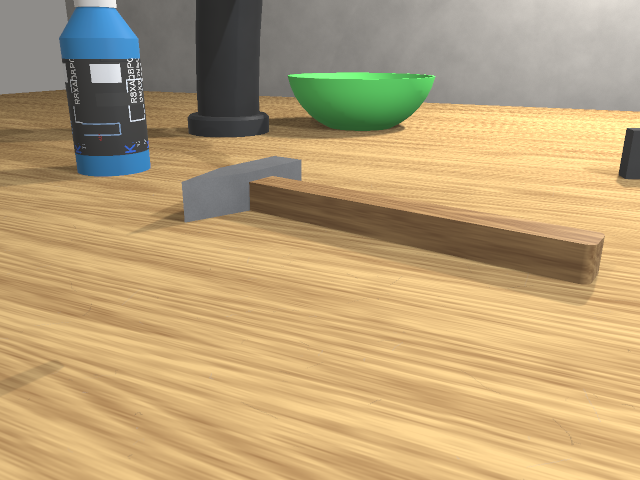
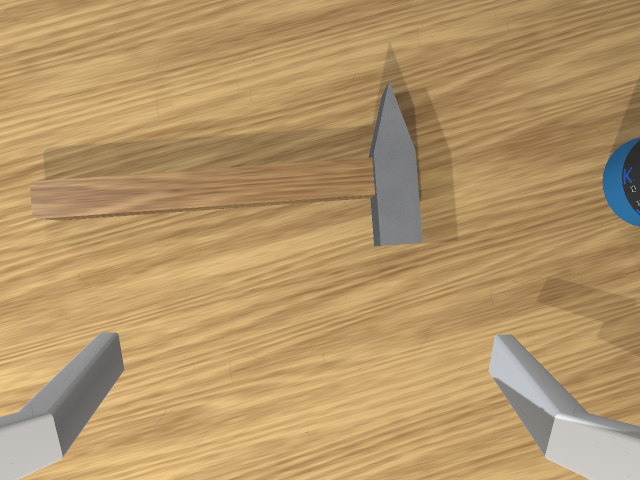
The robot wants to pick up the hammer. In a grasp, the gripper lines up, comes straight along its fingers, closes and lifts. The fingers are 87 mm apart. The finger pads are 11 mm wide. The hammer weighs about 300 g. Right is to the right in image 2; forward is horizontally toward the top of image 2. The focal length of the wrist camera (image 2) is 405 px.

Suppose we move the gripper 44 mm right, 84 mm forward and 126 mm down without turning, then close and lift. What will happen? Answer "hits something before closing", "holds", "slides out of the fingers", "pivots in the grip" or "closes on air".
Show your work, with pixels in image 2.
Open fingertips: (310, 137) and (467, 140)
Their height above the table: 13 mm
Way in: clear.
The fingers overlap it by 12 mm from their tips.
Width at the pads: 21 mm
Once gripped, the pads press on it about 15° from head-on.
Weight: about 300 g
Center of mass: (369, 182)
The pads can hold that.
Answer: holds

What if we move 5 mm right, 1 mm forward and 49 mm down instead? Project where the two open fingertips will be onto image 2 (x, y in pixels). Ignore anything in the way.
(199, 313) and (443, 315)

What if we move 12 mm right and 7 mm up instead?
(161, 361) and (559, 362)
